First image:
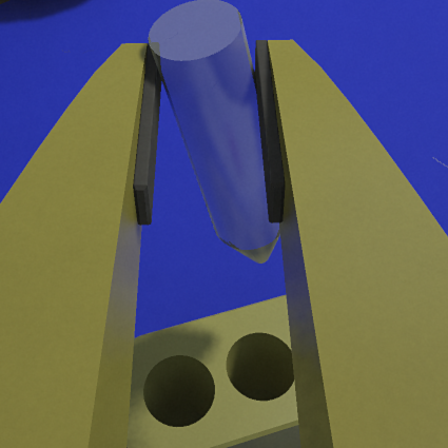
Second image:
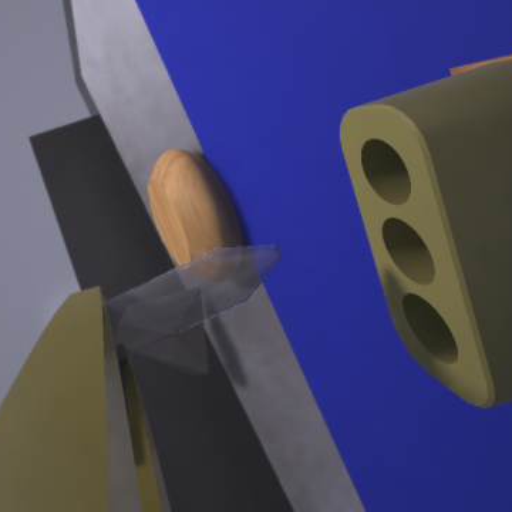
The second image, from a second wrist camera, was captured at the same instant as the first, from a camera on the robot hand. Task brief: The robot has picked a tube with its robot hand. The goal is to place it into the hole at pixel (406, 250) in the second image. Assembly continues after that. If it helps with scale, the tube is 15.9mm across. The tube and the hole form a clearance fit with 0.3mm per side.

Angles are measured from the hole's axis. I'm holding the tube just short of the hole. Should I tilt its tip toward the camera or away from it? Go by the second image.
Away from the camera.
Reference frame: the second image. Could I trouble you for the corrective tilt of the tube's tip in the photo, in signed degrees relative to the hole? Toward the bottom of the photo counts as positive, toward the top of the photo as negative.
+9°
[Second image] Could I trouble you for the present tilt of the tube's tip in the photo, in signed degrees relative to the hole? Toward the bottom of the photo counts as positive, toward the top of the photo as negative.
-9°
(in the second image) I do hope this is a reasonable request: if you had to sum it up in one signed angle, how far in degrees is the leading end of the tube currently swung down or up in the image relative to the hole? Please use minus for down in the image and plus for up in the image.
+9°
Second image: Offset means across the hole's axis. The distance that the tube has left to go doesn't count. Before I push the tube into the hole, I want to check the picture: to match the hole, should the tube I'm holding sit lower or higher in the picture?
lower
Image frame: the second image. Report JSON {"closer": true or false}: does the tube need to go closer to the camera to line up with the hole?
{"closer": true}
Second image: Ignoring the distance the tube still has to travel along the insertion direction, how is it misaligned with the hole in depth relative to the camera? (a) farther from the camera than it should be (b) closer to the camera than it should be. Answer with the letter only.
a
